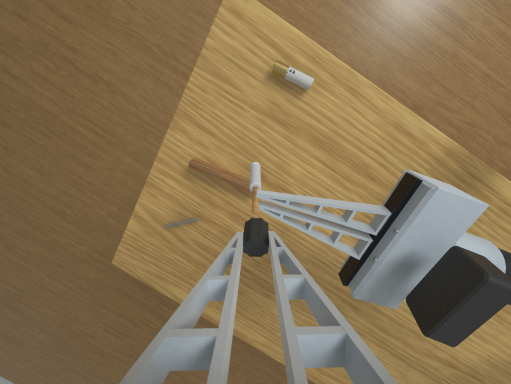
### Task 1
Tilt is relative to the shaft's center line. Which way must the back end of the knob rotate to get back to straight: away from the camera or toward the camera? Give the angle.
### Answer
Toward the camera, 11°
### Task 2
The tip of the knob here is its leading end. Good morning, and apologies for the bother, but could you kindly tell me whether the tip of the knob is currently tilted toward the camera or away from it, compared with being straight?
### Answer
Toward
